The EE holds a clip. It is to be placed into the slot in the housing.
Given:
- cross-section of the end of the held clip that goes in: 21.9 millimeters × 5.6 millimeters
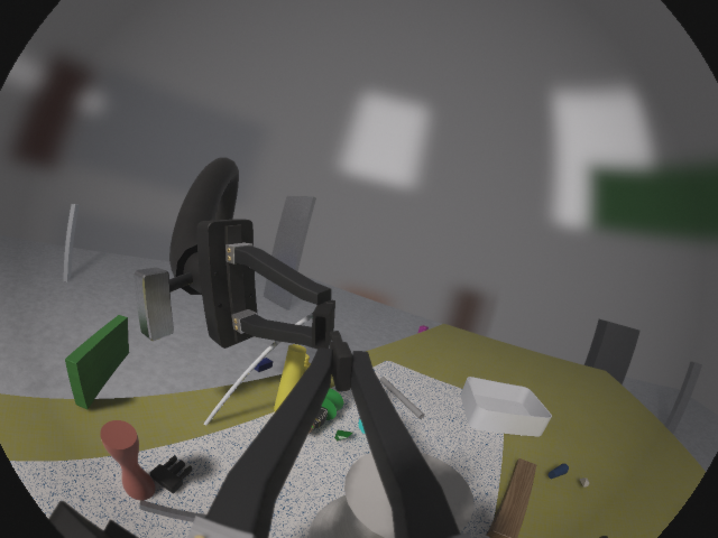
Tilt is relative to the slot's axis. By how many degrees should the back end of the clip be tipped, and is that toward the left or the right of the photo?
18°, toward the left.
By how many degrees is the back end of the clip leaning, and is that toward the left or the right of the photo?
18°, toward the right.
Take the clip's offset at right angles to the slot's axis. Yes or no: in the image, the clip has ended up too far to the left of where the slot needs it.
No
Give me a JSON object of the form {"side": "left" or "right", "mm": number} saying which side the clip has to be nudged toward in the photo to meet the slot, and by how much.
{"side": "left", "mm": 11}
